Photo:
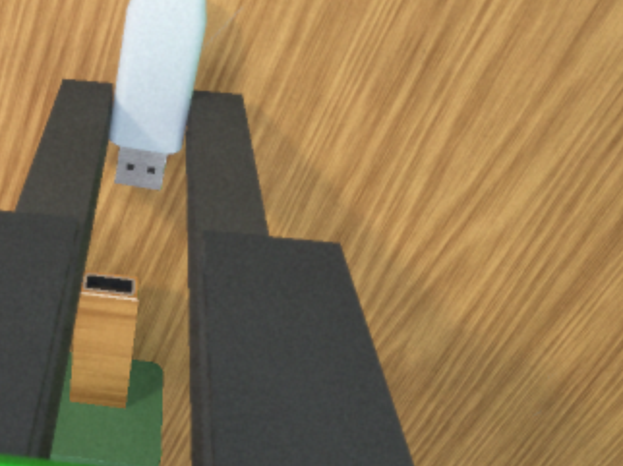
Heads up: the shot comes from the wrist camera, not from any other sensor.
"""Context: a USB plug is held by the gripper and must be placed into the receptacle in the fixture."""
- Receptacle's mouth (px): [109, 284]
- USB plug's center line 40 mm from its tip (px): [162, 39]
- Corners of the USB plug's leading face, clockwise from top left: [115, 173], [161, 181], [160, 191], [114, 183]
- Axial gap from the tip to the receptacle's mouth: 28.8 mm
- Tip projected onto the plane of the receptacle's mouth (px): [128, 269]
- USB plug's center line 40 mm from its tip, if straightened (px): [153, 39]
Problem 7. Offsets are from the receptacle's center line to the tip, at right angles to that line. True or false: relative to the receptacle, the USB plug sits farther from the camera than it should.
True
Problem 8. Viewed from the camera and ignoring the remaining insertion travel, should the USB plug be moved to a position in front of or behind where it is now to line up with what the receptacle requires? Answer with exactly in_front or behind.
in_front
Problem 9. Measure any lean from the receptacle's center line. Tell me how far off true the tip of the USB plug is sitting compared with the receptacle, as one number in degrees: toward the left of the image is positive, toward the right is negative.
3°
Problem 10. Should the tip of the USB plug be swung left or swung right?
It should be swung right.
